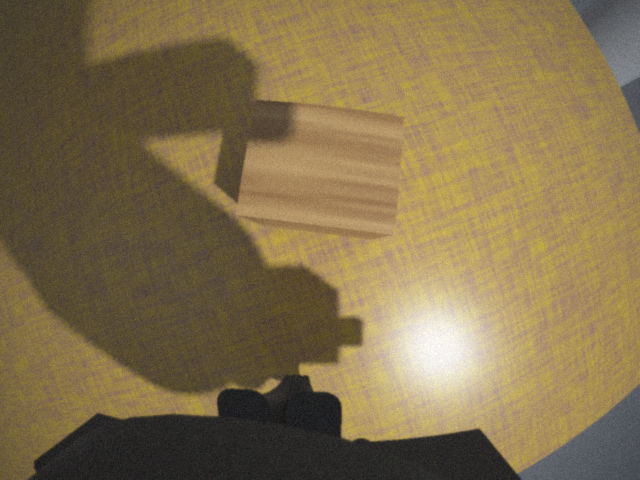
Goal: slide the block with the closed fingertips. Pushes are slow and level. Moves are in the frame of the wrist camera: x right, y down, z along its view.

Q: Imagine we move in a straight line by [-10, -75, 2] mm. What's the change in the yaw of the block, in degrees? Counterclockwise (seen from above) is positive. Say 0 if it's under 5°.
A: -52

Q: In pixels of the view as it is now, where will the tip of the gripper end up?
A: [269, 171]

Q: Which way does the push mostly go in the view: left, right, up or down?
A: up

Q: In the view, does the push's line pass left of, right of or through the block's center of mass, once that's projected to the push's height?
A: Left of it
